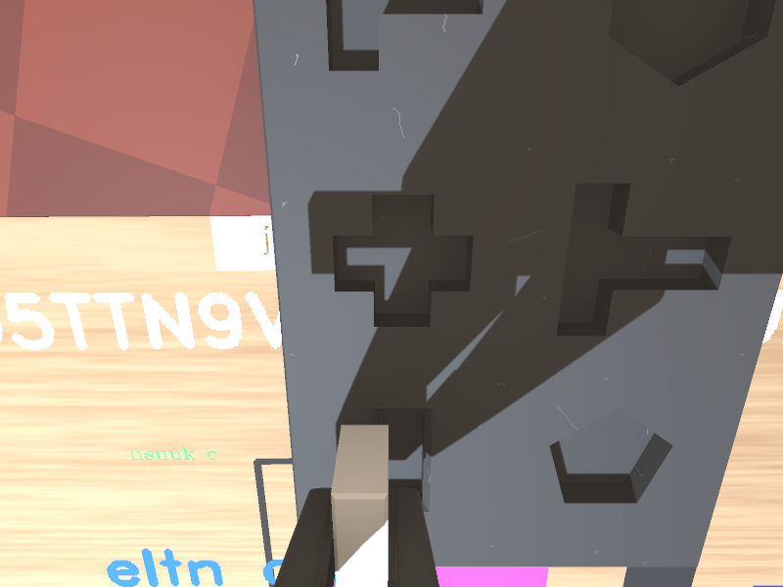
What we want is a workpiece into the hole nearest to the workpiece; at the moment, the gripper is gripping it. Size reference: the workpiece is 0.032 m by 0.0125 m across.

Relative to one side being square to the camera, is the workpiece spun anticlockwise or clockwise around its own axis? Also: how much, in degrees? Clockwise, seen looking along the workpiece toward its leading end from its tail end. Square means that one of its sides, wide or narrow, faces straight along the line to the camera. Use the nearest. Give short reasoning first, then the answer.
Across its leading end, its midline runs from x=346, y=471 to x=385, y=471
Square to the camera, that would run from x=346, y=469 to x=385, y=472
So it's rolled about 4° anticlockwise
Answer: Anticlockwise, 4°

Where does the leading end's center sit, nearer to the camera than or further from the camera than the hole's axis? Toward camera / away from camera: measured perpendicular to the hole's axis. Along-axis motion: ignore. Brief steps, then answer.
Leading end at x=366, y=471, hole at x=401, y=462
Gap along the axis ≈ 7.1 mm
Pushed straight in, it lands at x=367, y=454
Its miss has a component of 7.2 px nearer to the camera
Scale that way ≈ 2.8 px/mm
Offset = 7.2 / 2.8 = 2.6 mm
Answer: Nearer
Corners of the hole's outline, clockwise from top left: x=377, y=414, x=425, y=414, x=422, y=506, x=378, y=506
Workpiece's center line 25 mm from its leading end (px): x=361, y=545
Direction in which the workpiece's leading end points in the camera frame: [0.00, -0.36, 0.93]
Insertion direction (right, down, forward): [0.00, -0.35, 0.94]
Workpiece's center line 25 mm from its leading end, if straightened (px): x=361, y=544
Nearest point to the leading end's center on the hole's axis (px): x=401, y=479
